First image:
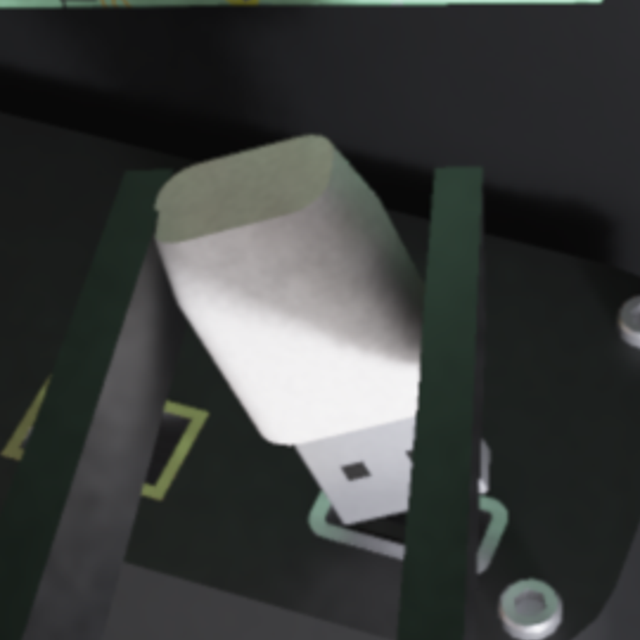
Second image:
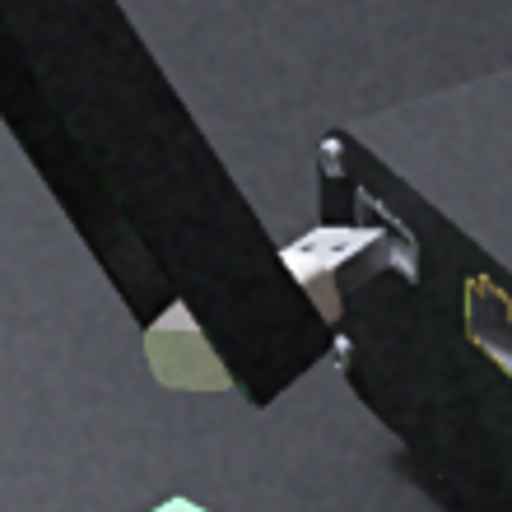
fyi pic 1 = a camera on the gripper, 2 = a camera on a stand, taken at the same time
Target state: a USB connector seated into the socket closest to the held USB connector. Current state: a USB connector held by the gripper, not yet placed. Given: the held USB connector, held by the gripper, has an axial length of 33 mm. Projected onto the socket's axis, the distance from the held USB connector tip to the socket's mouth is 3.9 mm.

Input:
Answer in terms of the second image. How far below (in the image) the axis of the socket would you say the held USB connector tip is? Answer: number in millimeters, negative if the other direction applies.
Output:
-0.1
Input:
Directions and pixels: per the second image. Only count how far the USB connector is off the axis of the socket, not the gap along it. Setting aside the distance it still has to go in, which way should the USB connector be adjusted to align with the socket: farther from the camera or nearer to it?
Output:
Nearer
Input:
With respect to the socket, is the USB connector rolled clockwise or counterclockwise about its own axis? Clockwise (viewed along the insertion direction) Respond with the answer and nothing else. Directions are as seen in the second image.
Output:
Counterclockwise
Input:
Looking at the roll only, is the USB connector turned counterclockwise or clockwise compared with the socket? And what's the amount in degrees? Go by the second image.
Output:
Counterclockwise, 19 degrees
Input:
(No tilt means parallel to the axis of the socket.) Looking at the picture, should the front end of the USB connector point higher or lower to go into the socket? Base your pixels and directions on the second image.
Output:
lower
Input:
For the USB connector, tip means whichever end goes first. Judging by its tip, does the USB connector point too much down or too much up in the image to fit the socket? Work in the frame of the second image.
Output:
up
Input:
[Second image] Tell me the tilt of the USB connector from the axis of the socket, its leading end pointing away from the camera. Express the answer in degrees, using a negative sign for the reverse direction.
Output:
17
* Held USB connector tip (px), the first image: (417, 488)
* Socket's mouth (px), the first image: (408, 518)
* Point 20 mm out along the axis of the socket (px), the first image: (394, 360)
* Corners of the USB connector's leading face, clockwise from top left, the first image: (348, 483), (490, 449), (489, 493), (343, 526)
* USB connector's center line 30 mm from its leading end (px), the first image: (258, 217)
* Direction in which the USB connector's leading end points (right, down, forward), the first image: [0.32, 0.70, 0.64]
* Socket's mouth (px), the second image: (386, 235)
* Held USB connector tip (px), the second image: (357, 244)
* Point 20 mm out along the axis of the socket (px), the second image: (249, 283)
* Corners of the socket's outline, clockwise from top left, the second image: (360, 195), (411, 241), (413, 275), (362, 230)
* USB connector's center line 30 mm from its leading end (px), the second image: (200, 350)
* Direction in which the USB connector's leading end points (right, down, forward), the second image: [0.65, -0.33, 0.68]
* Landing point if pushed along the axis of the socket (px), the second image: (383, 235)
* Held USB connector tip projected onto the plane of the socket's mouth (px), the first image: (419, 516)
